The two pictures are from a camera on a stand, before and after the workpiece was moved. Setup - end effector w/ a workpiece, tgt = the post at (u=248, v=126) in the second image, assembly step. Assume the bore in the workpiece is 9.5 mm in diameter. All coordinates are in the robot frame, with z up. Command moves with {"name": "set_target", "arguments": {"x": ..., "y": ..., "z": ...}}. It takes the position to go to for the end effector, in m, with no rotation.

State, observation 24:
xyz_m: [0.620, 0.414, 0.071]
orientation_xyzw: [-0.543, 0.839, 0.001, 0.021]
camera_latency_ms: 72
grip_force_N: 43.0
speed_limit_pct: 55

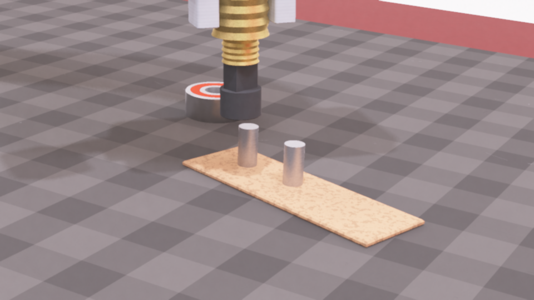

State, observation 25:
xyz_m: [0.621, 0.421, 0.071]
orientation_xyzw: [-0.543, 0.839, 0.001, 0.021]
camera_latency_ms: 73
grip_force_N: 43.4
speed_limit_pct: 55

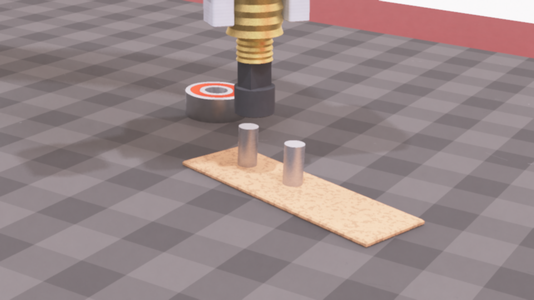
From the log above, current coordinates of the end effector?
[0.621, 0.421, 0.071]

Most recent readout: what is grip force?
43.4 N

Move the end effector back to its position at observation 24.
{"name": "set_target", "arguments": {"x": 0.620, "y": 0.414, "z": 0.071}}
